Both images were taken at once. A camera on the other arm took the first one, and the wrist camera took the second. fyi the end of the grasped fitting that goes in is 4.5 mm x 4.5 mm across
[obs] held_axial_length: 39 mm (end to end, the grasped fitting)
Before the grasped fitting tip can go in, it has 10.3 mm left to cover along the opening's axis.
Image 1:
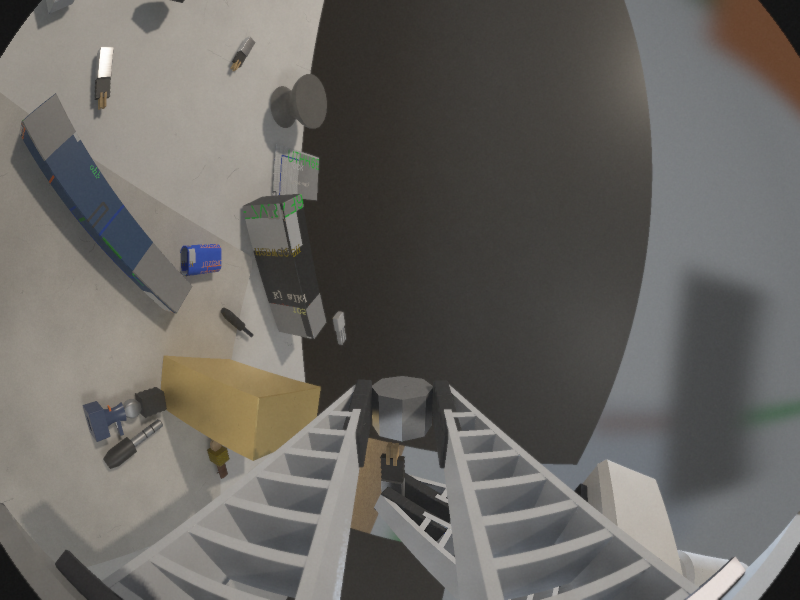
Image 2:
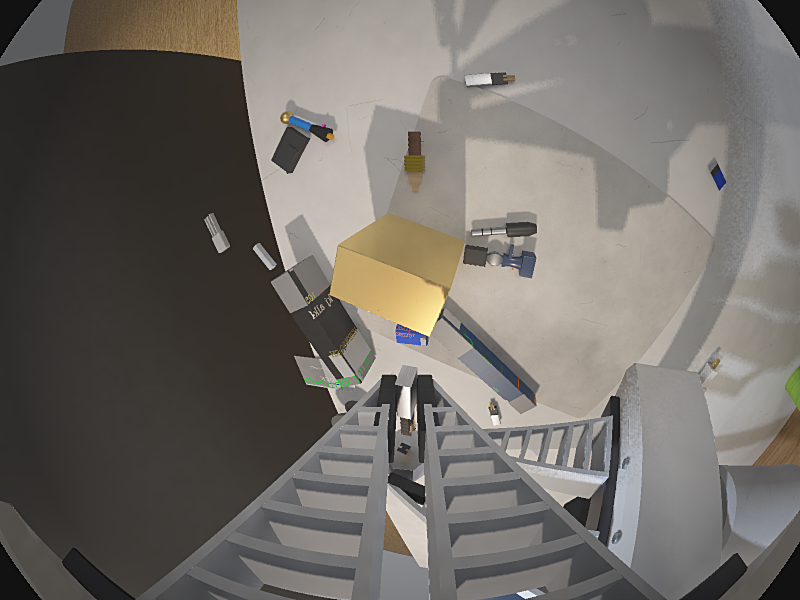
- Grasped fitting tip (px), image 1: (392, 445)
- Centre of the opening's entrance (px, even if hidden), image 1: (402, 424)
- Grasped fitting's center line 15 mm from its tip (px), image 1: (392, 472)
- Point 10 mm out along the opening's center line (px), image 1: (402, 444)
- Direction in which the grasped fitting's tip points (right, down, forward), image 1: [0.00, -1.00, -0.10]
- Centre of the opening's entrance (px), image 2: (403, 448)
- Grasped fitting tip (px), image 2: (408, 431)
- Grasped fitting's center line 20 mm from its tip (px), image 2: (407, 406)
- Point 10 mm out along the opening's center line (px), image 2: (403, 438)
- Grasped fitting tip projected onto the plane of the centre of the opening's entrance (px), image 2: (408, 442)
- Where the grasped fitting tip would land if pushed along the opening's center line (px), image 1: (392, 424)
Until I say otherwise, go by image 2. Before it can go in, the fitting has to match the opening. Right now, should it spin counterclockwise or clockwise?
clockwise
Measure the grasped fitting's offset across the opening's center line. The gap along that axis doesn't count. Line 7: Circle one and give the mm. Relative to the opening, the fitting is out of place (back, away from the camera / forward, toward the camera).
Back, away from the camera, 3.4 mm
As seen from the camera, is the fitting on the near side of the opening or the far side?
far
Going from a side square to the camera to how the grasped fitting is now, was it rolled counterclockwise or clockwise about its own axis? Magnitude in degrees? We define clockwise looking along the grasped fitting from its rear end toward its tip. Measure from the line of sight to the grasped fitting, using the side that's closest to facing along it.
Hard to tell from this view: somewhere between 38.0 degrees clockwise and 10.0 degrees clockwise. A closer look or another angle would help.
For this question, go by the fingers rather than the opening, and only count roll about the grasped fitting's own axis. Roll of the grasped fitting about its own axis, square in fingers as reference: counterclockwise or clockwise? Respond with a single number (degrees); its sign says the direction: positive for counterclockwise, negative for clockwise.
-15.6
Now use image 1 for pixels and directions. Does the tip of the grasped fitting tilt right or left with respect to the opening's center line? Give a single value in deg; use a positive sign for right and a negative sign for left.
-0.2
